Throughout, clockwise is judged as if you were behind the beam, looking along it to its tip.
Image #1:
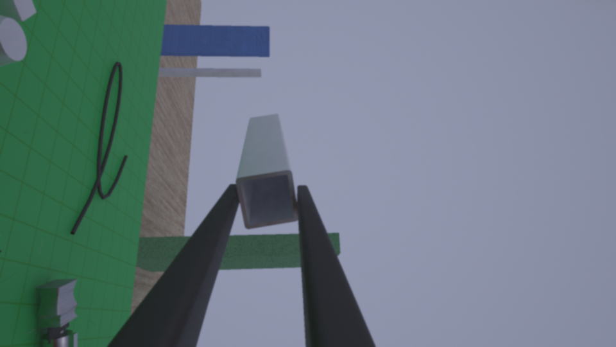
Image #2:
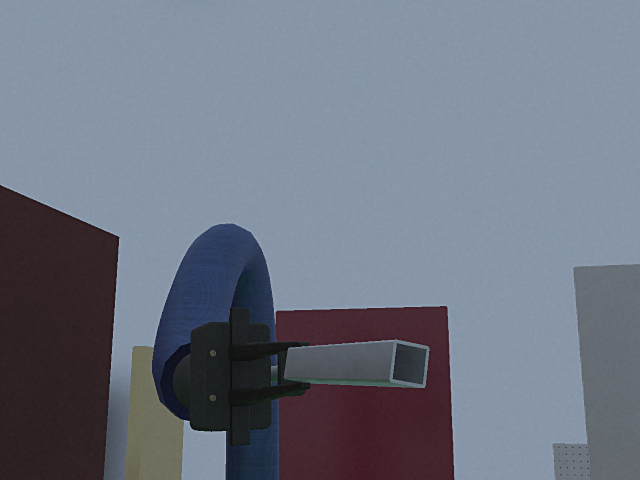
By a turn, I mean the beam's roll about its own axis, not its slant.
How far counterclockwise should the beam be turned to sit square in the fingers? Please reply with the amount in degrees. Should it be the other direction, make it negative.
-10
